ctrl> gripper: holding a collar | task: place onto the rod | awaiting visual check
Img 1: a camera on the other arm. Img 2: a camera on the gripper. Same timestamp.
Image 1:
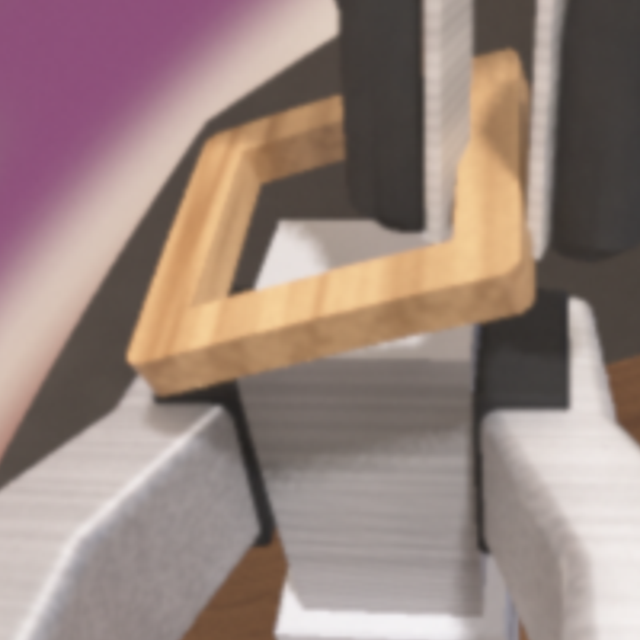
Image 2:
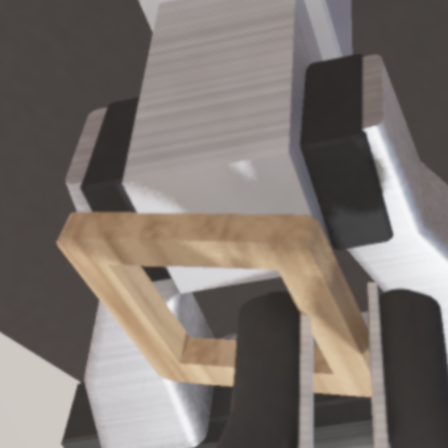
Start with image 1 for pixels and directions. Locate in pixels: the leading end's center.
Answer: x=351, y=225
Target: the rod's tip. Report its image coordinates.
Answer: x=365, y=283
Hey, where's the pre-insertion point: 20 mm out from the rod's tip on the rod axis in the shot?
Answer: x=342, y=90
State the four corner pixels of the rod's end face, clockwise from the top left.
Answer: x=280, y=221, x=484, y=220, x=469, y=359, x=230, y=357
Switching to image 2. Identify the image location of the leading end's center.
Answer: x=234, y=293
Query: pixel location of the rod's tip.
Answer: x=231, y=227
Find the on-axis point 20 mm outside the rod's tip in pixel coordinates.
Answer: x=219, y=352
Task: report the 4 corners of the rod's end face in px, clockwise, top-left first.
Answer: x=122, y=183, x=288, y=152, x=330, y=268, x=180, y=293
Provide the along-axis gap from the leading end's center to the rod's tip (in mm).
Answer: 8.6 mm
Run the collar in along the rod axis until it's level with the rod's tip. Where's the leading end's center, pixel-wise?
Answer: x=238, y=243
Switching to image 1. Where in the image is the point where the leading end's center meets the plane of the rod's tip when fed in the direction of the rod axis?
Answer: x=361, y=303
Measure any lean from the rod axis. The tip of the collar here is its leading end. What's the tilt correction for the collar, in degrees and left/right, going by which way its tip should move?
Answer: 16.2° left
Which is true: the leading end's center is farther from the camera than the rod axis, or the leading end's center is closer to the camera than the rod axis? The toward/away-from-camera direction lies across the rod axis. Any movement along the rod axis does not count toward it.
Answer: closer
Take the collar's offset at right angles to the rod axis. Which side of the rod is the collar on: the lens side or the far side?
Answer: the lens side
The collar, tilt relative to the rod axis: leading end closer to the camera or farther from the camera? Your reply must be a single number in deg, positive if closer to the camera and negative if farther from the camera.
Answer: -0.8
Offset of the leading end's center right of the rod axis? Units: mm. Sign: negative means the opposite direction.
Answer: -0.6
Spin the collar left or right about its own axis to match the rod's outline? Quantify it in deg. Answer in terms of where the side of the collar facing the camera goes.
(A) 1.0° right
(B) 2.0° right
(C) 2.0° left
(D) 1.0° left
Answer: C
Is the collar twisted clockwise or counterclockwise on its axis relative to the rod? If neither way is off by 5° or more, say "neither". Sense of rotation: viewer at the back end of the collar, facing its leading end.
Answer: neither
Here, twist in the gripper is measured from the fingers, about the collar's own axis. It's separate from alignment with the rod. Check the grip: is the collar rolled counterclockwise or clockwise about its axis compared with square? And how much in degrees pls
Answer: counterclockwise, 15.6°
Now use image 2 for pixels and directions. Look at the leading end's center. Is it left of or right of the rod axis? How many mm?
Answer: right, 1.2 mm
